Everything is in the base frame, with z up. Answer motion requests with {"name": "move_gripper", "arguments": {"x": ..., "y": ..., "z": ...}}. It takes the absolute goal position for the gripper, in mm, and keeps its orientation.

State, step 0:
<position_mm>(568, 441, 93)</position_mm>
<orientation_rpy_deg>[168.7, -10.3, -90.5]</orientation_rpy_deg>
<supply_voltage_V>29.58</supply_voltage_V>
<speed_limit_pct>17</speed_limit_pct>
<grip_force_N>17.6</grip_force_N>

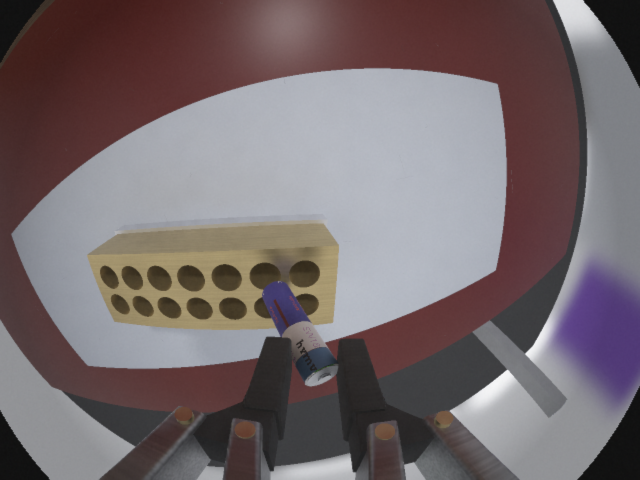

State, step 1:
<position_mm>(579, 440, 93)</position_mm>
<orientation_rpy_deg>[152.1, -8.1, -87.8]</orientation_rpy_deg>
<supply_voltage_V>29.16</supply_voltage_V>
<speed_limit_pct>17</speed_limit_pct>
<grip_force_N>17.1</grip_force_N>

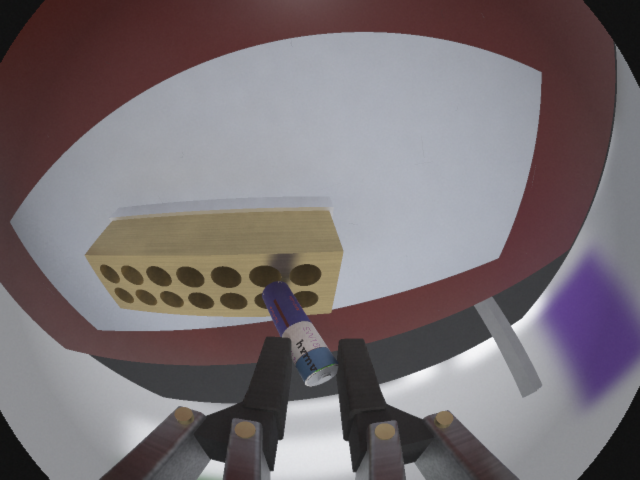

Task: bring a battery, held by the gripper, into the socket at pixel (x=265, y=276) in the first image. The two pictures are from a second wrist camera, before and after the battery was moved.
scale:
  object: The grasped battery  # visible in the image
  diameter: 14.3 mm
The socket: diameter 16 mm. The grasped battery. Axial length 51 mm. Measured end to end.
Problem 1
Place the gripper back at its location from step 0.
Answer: {"name": "move_gripper", "arguments": {"x": 568, "y": 441, "z": 93}}
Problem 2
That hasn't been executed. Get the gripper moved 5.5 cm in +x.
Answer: {"name": "move_gripper", "arguments": {"x": 634, "y": 440, "z": 93}}
